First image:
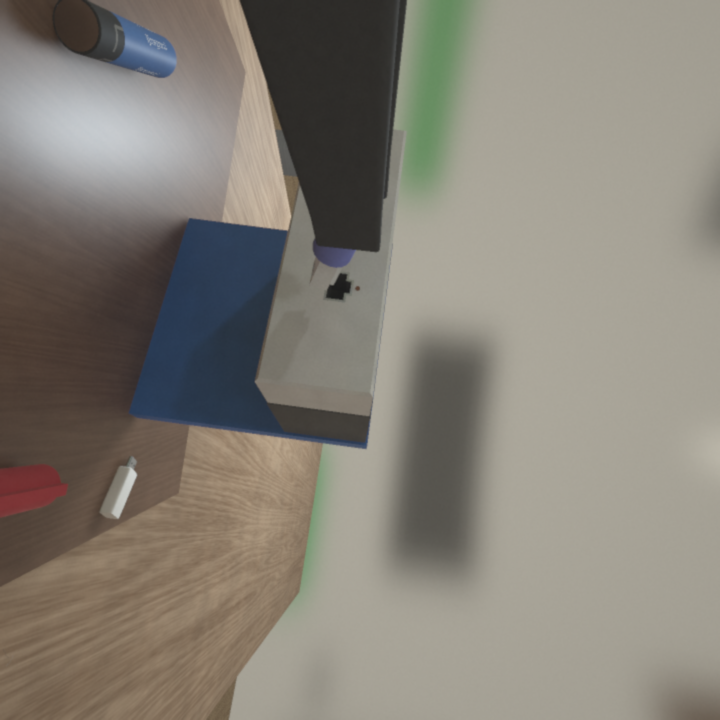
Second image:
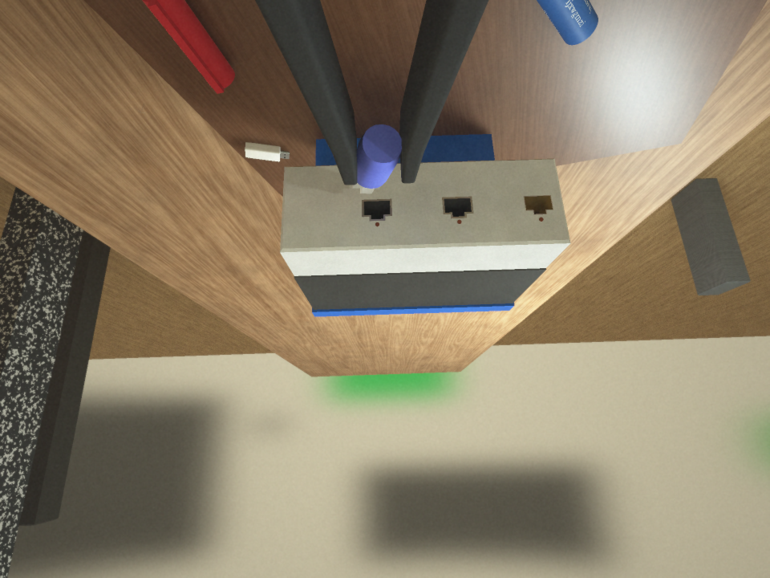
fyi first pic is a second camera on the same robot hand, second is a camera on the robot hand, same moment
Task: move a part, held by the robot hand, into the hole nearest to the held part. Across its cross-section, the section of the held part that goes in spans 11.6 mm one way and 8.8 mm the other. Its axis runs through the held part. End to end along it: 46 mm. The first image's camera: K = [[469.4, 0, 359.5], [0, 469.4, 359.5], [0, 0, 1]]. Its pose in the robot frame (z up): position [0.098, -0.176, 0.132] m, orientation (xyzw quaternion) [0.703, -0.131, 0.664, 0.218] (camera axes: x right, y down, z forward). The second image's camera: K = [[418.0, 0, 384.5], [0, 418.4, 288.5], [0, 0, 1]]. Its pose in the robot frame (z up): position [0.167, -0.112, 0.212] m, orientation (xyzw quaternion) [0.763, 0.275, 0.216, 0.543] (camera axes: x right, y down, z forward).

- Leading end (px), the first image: (319, 276)
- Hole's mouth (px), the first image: (336, 285)
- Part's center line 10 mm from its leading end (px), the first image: (327, 259)
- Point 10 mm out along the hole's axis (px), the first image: (336, 273)
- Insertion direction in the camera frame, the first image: [-0.02, 0.34, 0.94]
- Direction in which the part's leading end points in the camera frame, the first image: [-0.35, 0.43, 0.83]
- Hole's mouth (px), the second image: (376, 207)
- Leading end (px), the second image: (365, 181)
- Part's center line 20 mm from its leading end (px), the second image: (372, 167)
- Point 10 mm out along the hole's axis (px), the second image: (376, 196)
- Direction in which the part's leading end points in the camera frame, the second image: [-0.16, 0.01, 0.99]
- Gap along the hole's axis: 13.8 mm
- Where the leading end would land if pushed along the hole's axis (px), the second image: (367, 197)
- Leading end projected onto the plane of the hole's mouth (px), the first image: (321, 293)
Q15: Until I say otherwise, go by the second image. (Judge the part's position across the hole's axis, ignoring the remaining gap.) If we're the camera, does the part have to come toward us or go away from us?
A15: toward us
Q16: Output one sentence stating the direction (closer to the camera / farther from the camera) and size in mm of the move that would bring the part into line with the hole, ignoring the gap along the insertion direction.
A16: Move it 5.6 mm closer to the camera.
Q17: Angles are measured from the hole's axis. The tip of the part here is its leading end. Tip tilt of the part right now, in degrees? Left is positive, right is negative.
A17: +9°
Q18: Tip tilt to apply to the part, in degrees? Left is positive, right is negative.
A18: -9°
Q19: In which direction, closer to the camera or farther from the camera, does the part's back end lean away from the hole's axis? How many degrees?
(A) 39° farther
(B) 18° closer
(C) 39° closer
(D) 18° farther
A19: B
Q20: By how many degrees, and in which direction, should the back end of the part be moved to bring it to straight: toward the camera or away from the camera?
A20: 18°, away from the camera
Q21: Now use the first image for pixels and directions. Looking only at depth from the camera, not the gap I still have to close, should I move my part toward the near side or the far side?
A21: Toward the far side.
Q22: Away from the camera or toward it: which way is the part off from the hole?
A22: toward
